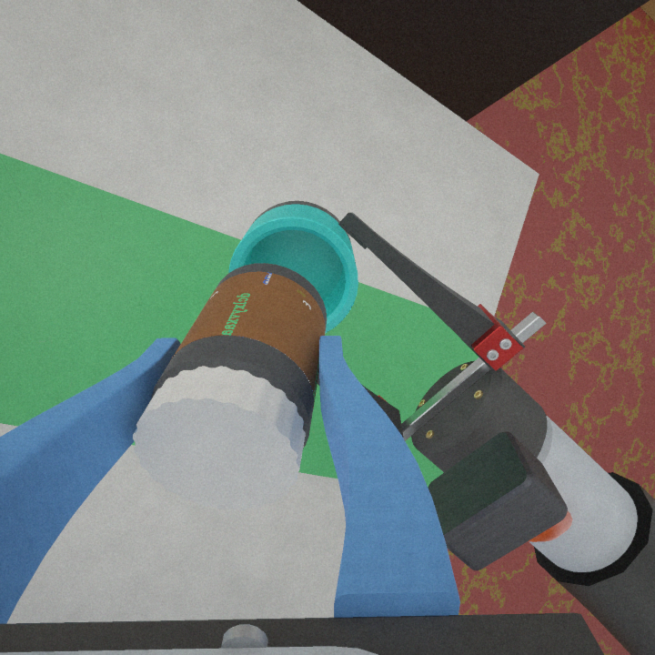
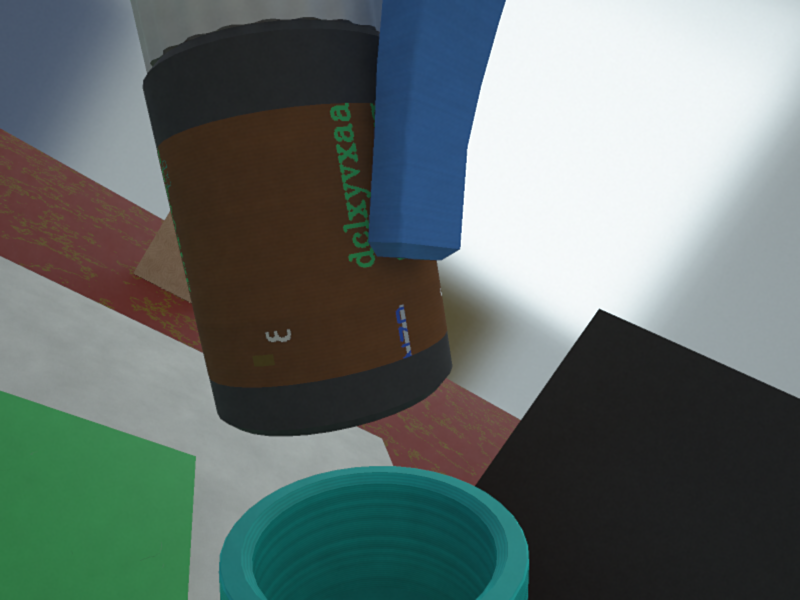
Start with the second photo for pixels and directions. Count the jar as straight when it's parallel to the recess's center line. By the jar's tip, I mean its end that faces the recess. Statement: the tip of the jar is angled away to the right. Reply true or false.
true
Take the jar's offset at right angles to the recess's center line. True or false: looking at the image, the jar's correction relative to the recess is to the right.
True
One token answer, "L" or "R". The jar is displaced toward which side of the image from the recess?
L
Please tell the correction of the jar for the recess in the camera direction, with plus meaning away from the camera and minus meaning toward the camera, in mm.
-4 mm
